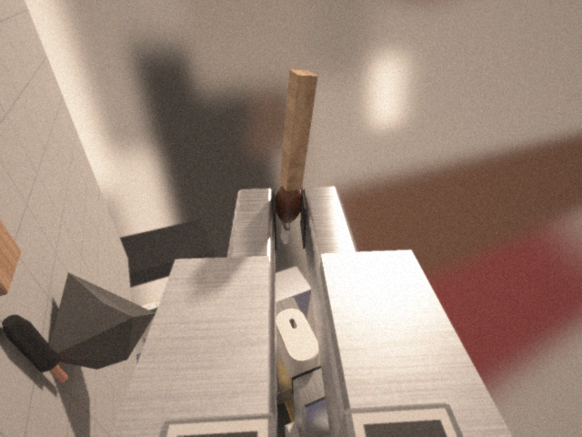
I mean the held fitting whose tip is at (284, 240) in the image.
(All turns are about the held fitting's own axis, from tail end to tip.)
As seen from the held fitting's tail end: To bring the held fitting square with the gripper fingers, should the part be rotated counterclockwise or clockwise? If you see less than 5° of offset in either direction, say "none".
Clockwise
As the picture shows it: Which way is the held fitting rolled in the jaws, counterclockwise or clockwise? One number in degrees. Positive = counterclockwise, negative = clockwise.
17
